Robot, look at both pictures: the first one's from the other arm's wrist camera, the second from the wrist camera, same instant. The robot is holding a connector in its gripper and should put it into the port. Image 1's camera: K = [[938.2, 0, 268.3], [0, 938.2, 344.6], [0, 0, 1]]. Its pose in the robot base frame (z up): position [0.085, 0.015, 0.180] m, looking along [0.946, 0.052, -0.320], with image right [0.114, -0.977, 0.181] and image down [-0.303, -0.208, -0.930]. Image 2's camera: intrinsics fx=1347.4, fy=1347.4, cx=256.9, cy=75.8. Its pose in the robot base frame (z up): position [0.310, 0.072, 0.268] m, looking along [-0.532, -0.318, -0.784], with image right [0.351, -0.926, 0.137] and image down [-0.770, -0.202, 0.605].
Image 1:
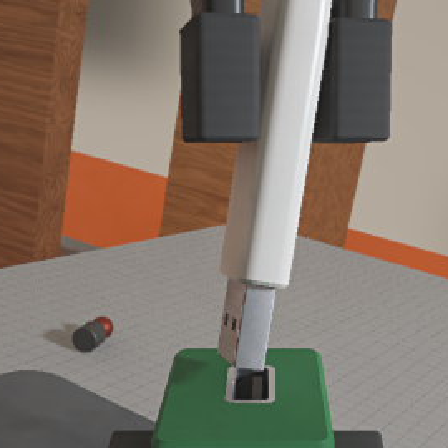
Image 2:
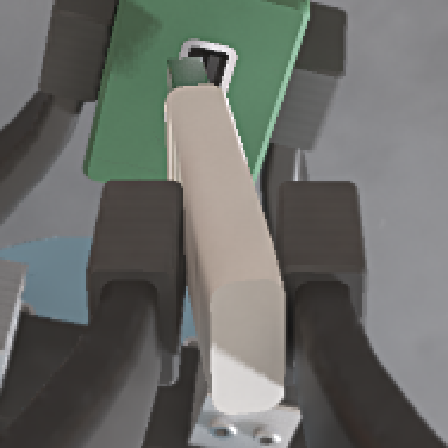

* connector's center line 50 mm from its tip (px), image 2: (244, 334)
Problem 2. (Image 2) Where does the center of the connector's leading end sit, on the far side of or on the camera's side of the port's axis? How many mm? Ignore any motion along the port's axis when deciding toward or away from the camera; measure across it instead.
camera's side, 0.3 mm
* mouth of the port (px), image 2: (199, 87)
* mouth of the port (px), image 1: (251, 383)
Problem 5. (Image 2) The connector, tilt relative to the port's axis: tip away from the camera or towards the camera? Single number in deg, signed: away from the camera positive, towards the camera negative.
11
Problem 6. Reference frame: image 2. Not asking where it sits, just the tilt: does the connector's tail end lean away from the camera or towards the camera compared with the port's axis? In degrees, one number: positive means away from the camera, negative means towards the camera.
-11
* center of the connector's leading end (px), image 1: (239, 362)
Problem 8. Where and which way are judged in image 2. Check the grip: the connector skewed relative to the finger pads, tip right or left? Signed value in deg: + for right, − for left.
-10
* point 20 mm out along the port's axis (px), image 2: (186, 187)
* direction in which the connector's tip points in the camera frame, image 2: [-0.16, -0.43, 0.89]
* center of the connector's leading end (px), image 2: (185, 99)
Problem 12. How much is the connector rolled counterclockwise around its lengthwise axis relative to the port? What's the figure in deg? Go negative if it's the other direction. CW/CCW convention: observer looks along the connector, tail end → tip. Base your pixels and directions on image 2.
13
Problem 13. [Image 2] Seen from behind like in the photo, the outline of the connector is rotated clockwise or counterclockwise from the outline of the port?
counterclockwise
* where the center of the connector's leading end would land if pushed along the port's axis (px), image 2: (187, 84)
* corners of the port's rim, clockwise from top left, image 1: (234, 368), (268, 368), (268, 400), (231, 400)
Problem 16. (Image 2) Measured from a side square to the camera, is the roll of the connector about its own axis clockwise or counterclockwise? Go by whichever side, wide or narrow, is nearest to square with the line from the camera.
clockwise
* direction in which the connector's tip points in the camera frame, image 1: [-0.15, 0.98, 0.13]
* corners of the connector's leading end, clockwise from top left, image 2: (166, 58), (201, 55), (203, 138), (169, 141)
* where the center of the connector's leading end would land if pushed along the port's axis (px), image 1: (239, 383)
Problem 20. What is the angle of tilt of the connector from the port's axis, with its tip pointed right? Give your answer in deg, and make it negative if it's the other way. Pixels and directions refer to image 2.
-10
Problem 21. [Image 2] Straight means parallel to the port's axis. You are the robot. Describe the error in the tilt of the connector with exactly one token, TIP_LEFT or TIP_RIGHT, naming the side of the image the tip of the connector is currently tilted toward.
TIP_LEFT
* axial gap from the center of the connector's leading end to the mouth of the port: 3.3 mm
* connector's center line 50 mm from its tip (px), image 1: (293, 9)
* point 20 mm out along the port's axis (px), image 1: (250, 250)
